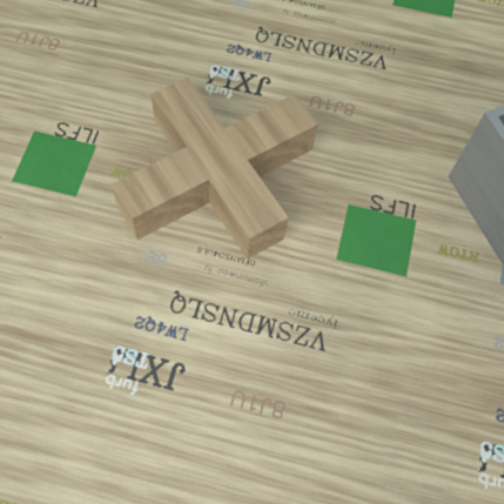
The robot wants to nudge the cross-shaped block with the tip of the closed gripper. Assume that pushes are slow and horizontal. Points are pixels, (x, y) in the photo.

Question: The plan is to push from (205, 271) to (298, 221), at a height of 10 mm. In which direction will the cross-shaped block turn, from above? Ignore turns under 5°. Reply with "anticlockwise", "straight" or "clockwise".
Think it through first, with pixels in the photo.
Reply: In the photo, it goes mostly right.
The center of mass is at (216, 166).
The push's line passes below the center of mass.
Pushing right, below the center of mass, turns it counterclockwise.
Answer: anticlockwise
